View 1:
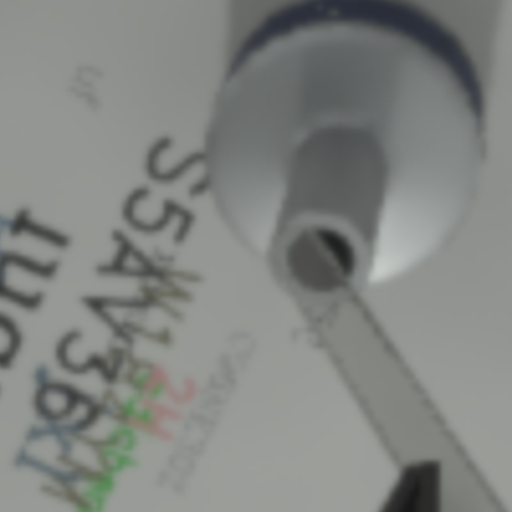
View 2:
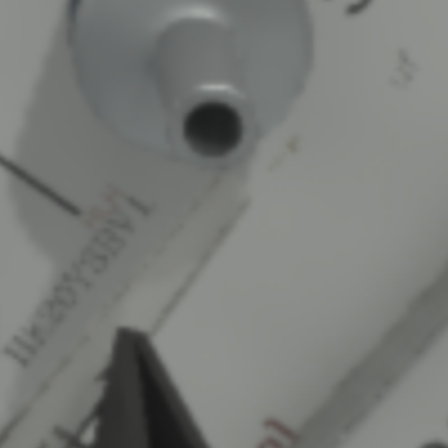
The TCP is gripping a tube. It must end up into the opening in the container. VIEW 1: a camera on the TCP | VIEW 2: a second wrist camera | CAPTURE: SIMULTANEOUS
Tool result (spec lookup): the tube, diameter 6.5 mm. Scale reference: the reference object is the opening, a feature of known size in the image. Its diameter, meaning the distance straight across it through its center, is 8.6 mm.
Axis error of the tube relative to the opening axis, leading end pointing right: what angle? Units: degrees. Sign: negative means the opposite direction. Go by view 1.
-20
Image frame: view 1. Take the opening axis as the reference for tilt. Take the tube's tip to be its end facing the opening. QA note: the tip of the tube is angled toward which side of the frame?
Left
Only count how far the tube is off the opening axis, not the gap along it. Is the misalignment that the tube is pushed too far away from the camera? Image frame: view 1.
No
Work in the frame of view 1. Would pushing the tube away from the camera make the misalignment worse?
No
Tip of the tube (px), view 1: (293, 248)
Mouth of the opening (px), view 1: (320, 259)
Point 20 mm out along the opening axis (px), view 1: (305, 330)
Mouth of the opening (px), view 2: (213, 129)
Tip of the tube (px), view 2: (227, 195)
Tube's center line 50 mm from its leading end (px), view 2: (118, 336)
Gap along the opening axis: 9.5 mm
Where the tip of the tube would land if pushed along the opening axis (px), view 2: (220, 168)
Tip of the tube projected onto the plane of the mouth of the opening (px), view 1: (301, 217)
